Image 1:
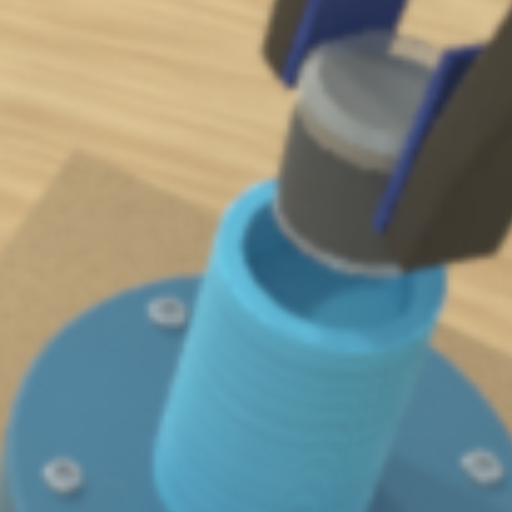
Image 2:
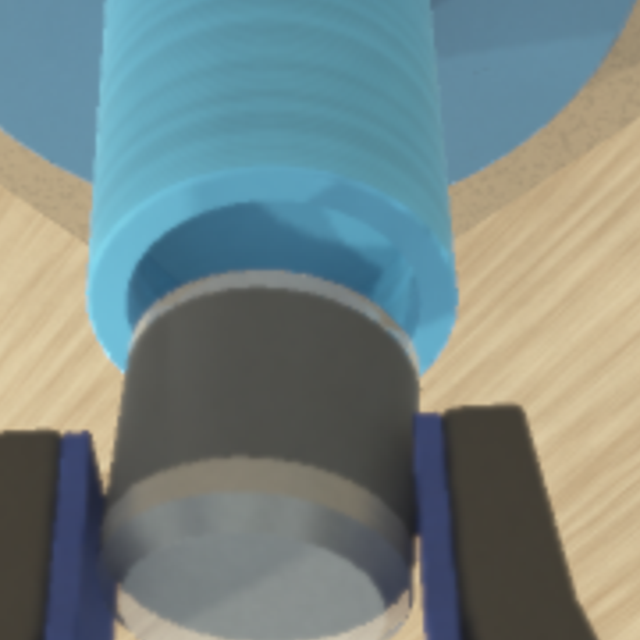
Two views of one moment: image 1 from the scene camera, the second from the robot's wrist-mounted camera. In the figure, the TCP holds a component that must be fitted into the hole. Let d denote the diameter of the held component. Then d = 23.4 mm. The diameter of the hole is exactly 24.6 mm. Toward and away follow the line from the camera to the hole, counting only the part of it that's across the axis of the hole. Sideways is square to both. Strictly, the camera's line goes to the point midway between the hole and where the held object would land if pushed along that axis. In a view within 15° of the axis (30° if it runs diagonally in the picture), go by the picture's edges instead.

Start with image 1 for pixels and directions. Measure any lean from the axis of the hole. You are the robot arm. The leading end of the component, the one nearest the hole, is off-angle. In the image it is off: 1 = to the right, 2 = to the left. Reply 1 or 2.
1
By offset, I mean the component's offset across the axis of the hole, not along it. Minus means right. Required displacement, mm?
1.7 mm
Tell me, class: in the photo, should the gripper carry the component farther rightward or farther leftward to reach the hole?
It should carry it farther leftward.
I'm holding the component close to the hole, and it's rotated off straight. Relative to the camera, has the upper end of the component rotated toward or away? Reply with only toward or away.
away
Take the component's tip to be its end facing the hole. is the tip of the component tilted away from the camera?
no
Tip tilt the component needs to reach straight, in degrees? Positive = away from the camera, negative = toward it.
+3°
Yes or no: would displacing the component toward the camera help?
Yes
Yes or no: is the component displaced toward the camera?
No
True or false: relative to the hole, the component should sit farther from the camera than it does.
False
